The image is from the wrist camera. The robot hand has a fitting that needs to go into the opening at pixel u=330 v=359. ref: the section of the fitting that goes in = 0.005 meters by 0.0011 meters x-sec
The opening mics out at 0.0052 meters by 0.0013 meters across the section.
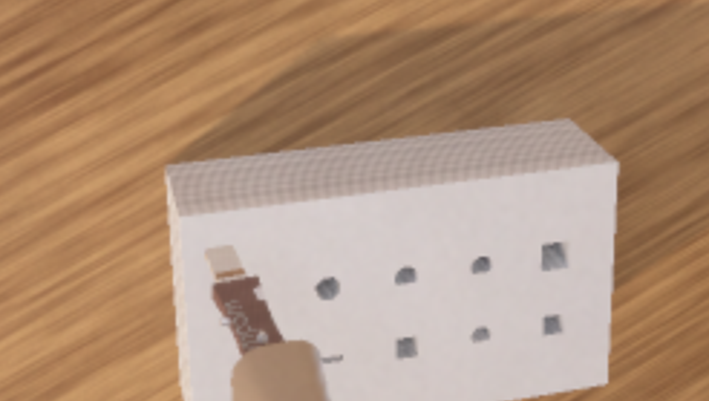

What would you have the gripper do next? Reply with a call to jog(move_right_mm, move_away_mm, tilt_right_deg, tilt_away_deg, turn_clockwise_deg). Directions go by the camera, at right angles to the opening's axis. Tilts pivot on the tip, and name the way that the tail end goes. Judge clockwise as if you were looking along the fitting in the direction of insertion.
jog(11.7, 39.1, -3, -6, 0)
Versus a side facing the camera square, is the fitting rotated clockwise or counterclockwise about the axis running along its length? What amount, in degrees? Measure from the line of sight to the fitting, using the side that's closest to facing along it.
Unclear from this view: somewhere between 40° clockwise and 9° clockwise. A closer look or another angle would help.
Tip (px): (218, 249)
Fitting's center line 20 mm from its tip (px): (247, 314)
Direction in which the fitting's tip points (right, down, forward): [-0.34, -0.37, 0.87]
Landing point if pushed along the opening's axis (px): (206, 212)
